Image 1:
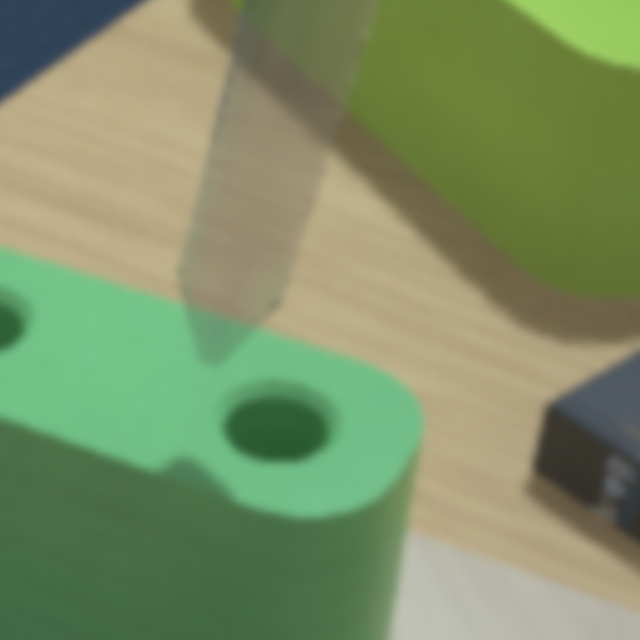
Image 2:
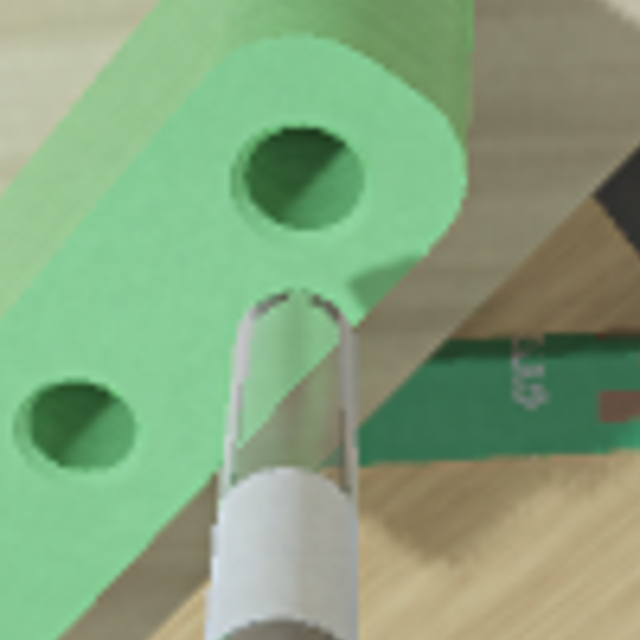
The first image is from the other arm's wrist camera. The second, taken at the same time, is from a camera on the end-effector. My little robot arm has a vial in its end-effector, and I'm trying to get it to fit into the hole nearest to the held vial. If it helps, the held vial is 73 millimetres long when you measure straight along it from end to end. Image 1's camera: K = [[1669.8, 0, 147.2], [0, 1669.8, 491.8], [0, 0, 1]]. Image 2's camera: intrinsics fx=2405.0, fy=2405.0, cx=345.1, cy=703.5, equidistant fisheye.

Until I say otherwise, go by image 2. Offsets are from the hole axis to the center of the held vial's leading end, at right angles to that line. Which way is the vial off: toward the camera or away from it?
Away from the camera, 6 mm.
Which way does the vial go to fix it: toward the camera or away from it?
Toward the camera, 6 mm.
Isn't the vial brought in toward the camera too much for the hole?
No
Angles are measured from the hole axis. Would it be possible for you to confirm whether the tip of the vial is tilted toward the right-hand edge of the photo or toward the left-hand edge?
It is tilted toward the left-hand edge.
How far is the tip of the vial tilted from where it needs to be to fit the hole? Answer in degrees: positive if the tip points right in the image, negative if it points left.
-2.2°
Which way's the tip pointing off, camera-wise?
Away from the camera.
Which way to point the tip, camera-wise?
Toward the camera.
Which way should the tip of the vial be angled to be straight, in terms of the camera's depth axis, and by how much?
Toward the camera, 10.2°
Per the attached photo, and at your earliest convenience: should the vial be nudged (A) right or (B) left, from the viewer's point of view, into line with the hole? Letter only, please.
B
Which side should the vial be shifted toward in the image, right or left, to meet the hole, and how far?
Left, 1 mm
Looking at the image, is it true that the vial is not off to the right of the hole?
No
